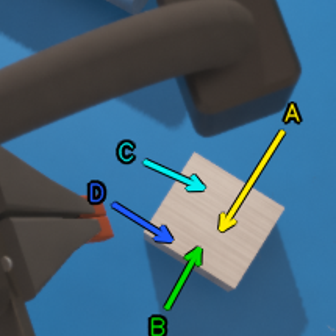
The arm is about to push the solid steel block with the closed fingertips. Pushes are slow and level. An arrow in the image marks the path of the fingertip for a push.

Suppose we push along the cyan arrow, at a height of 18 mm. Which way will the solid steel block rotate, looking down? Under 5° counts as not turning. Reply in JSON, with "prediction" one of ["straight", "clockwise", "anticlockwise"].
{"prediction": "clockwise"}
